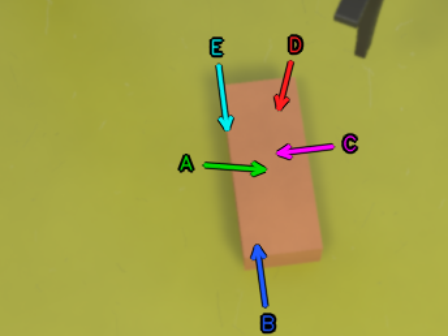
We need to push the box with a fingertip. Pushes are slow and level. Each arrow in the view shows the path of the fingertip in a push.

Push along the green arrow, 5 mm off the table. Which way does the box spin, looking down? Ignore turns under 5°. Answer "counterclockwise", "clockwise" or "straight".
clockwise
